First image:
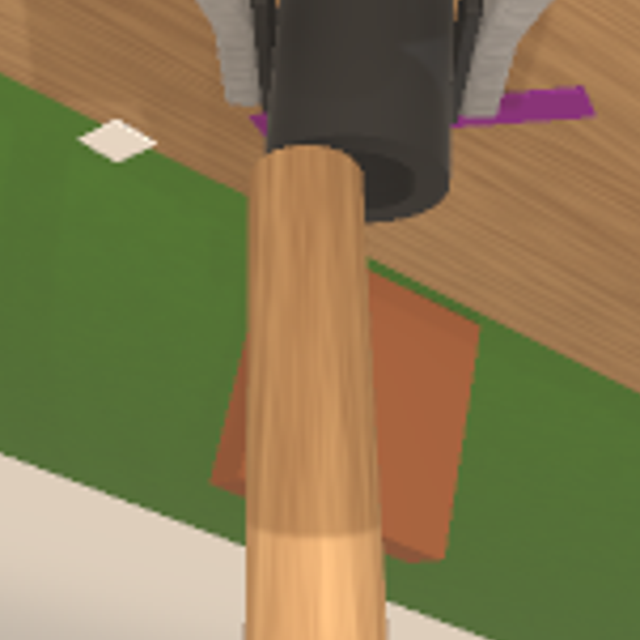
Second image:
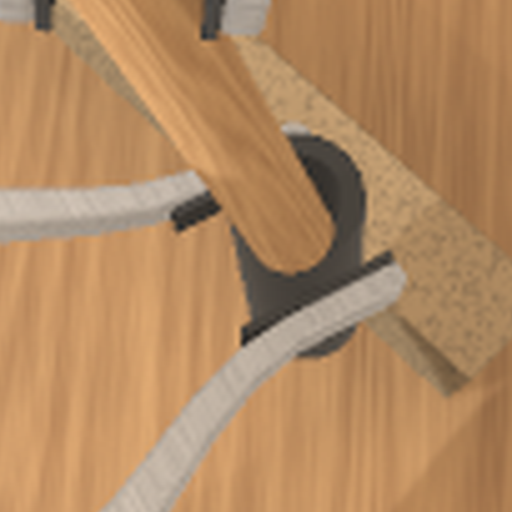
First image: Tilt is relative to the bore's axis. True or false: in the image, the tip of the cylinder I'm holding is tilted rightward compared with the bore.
False
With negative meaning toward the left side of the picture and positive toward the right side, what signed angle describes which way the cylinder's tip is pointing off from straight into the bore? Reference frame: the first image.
-5°
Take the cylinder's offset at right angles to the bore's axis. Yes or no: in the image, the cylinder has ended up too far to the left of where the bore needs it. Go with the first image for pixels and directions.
Yes
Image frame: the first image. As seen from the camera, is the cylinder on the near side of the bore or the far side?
near
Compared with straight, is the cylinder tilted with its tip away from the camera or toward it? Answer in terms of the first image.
It's tilted with its tip away from the camera.
